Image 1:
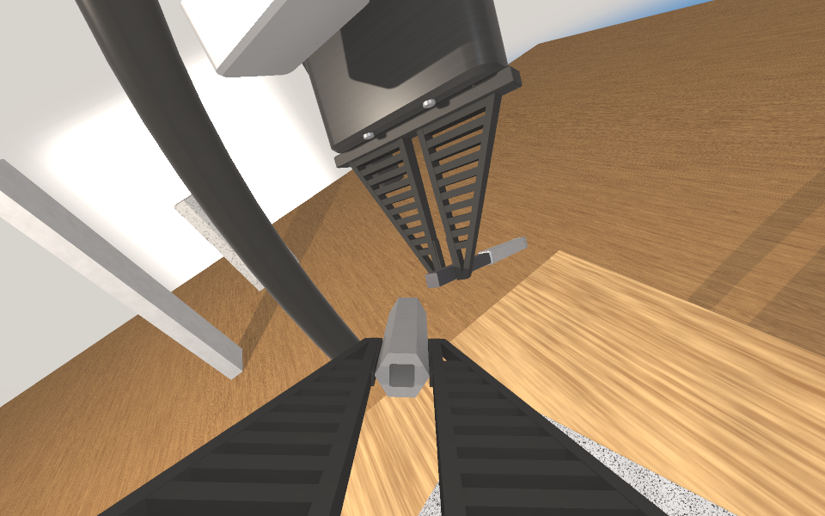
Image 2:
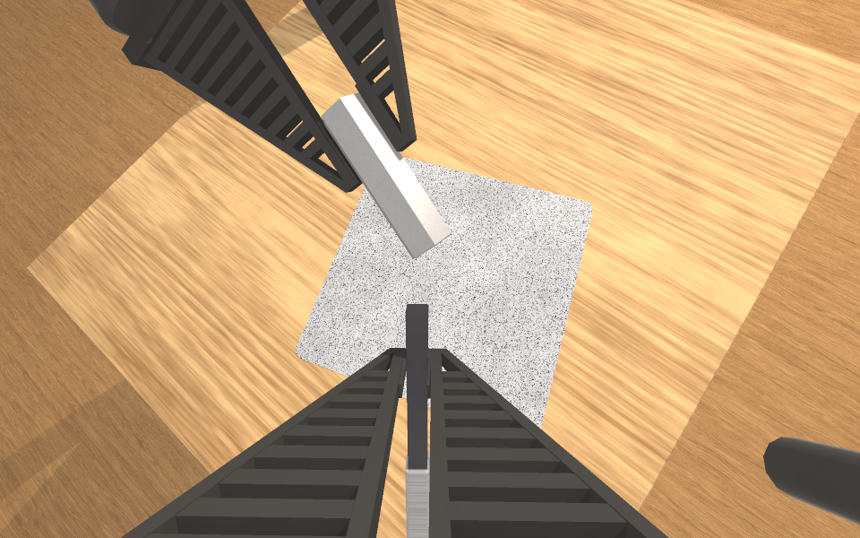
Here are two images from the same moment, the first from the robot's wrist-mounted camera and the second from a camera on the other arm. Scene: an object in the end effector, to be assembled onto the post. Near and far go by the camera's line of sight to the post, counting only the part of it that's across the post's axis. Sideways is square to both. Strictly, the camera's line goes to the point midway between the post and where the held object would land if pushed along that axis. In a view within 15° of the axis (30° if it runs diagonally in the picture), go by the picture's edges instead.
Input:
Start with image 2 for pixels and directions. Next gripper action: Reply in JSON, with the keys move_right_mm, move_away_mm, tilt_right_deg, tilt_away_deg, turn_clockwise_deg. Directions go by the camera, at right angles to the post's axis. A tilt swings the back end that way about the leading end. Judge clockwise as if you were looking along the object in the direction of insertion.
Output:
{"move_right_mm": -4.2, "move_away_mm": -9.0, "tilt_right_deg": 33, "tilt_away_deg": -11, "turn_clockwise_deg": -16}
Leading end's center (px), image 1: (407, 312)
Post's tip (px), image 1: (432, 280)
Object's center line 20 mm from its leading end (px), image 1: (405, 333)
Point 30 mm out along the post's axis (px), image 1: (387, 299)
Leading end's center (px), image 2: (431, 246)
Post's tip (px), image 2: (417, 308)
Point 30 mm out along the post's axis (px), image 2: (416, 202)
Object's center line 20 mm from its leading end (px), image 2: (394, 188)
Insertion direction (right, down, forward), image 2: [-0.01, 0.95, 0.30]
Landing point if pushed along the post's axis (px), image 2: (431, 296)
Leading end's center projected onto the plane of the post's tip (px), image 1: (429, 301)
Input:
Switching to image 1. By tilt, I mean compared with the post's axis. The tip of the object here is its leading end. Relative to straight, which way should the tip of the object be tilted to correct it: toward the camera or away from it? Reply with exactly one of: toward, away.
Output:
toward
